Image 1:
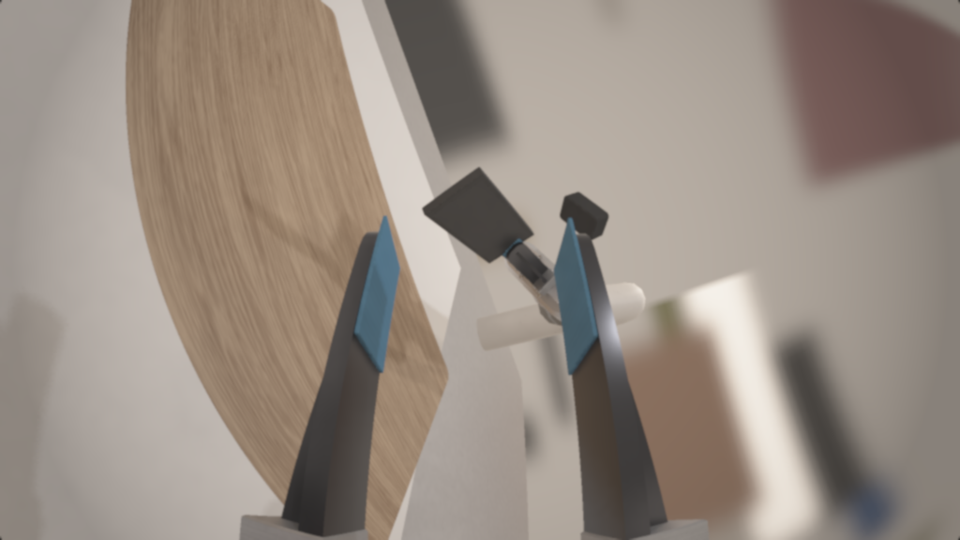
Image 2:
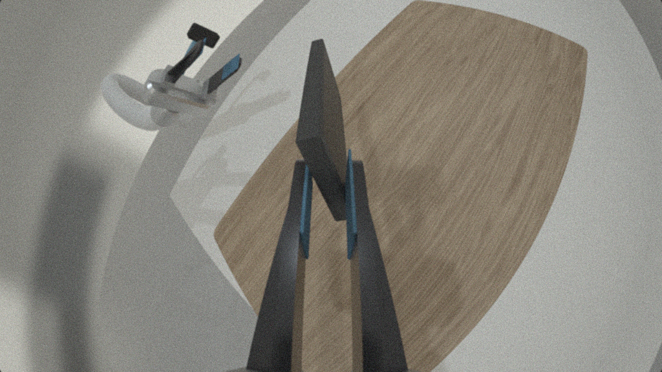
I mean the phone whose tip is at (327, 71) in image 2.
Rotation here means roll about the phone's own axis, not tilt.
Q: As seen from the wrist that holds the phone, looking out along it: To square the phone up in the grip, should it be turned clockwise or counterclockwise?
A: Clockwise
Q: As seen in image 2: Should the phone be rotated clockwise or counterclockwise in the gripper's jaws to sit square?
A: Clockwise
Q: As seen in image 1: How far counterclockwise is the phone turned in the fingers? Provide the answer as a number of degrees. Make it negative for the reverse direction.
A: -16
